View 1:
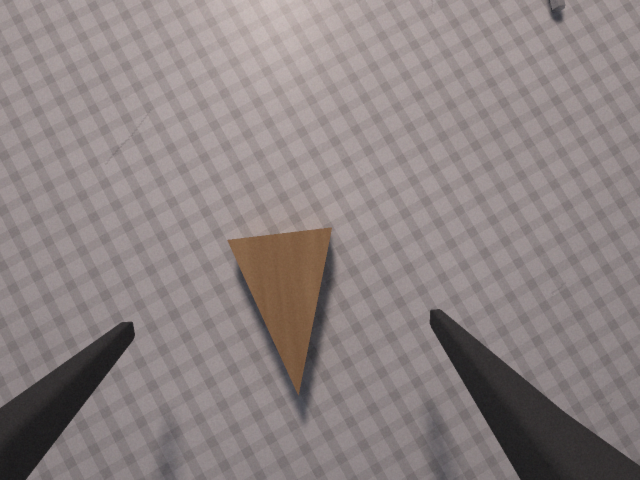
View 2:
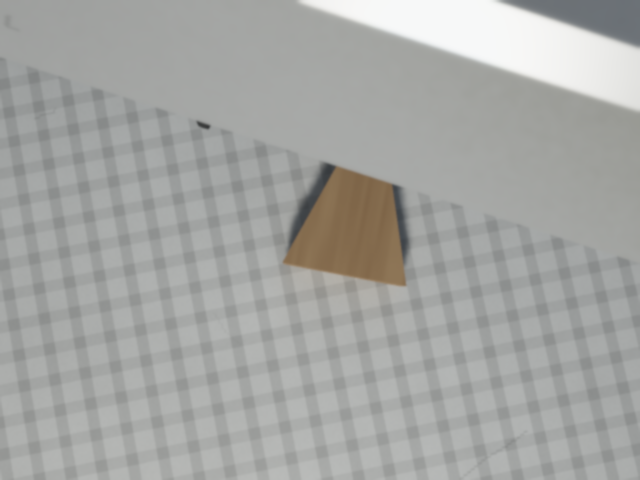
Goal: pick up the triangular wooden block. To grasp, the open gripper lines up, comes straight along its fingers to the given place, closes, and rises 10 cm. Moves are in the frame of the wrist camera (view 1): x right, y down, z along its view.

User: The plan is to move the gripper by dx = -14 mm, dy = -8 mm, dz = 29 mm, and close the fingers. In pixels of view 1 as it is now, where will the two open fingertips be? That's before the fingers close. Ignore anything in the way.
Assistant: (131, 293) and (373, 283)

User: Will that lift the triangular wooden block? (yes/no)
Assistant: yes
